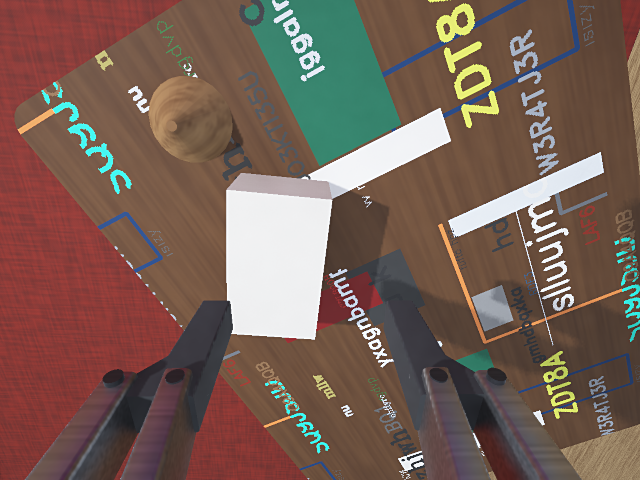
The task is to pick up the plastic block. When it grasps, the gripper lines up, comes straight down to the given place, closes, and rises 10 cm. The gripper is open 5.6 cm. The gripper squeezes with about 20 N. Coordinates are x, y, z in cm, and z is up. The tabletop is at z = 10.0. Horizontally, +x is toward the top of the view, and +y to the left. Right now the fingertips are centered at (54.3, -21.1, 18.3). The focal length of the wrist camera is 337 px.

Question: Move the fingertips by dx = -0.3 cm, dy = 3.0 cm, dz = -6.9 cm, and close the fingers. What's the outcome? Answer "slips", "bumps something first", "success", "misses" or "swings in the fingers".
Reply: bumps something first
